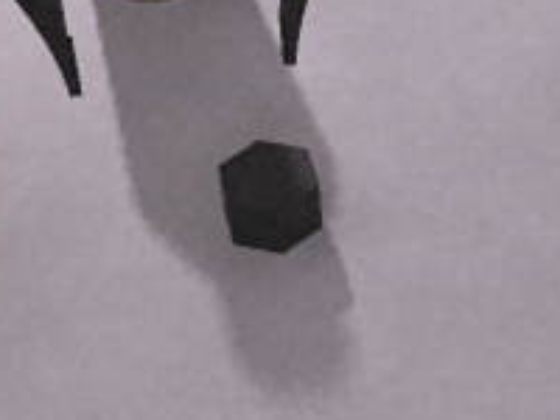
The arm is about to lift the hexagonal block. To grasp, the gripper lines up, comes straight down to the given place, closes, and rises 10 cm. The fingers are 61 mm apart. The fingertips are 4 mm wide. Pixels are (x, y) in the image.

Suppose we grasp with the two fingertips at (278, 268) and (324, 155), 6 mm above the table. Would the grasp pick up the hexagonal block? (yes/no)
yes
